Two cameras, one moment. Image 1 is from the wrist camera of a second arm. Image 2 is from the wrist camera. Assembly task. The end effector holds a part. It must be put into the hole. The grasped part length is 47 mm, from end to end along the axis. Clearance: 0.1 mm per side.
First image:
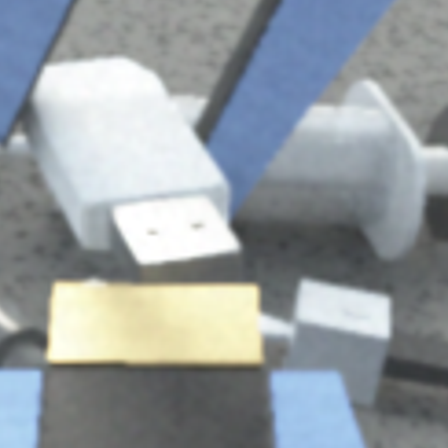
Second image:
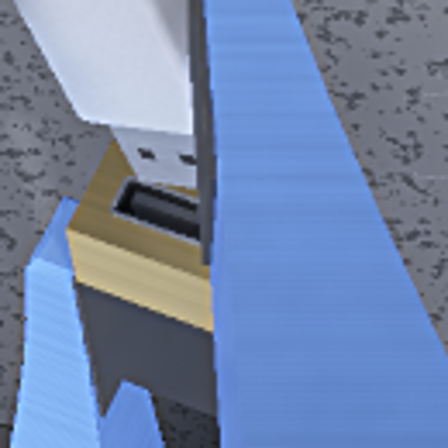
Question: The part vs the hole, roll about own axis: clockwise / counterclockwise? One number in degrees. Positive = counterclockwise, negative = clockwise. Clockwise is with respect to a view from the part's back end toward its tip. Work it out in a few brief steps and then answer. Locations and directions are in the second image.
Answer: Across its tip, its midline runs from (146, 165) to (237, 178)
Matched to the hole, that would run from (146, 164) to (236, 179)
So it's rolled about 2° counterclockwise
=> 2
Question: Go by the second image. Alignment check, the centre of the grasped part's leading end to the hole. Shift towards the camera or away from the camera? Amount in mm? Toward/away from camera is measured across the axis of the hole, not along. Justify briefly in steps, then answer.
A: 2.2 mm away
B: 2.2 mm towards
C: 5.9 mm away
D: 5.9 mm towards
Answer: The second image: tip at (190, 172), hole at (167, 211)
The first image: tip at (190, 272), hole at (155, 337)
Let g be the gap along the axis, d the offset away from the second image's camera, and s the offset to the right in the second image
s ≈ 3.3 mm
In the second image it looks 4.0 mm out along the axis: 0.51 g + 0.86 d - 0.01 s = 4.0
In the first image it looks 7.1 mm out along the axis: 0.59 g - 0.7 d - 0.4 s = 7.1
Solving: g = 11.6 mm, d = -2.2 mm
=> A
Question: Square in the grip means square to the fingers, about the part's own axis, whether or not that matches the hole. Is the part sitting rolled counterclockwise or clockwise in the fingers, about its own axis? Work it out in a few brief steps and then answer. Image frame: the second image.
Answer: Across its tip, its midline runs from (146, 165) to (237, 178)
Square in the fingers, that would run from (141, 184) to (240, 159)
So it's rolled about 26° clockwise
=> Clockwise
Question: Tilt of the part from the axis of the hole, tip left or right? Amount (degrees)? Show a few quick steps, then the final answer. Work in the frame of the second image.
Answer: Tip at (190, 172)
20 mm back along its center line: (132, 58)
If it were straight, that would be at (181, 73)
The difference has a component of 47.1 px left
At about 9.32 px/mm, that's 47.1 / 9.32 = 5.1 mm
Its back end leans asin(5.1 / 20) = 15° that way, so its tip points right
=> Right, 15°
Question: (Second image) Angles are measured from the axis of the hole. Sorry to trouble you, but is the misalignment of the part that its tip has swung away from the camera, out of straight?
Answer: No
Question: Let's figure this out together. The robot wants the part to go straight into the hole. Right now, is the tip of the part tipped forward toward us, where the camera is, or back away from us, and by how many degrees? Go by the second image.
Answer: Forward toward us, 10 degrees.
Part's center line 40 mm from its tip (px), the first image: (90, 107)
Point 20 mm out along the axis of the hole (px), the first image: (154, 233)
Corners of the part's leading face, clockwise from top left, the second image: (153, 150), (244, 162), (230, 194), (138, 181)
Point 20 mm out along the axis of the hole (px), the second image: (155, 120)
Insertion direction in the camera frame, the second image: [0.06, 0.66, 0.75]
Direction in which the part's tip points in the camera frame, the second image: [0.33, 0.72, 0.61]
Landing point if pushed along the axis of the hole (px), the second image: (196, 224)
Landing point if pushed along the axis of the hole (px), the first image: (192, 335)
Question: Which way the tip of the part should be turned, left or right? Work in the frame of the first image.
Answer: It should be turned to the left.
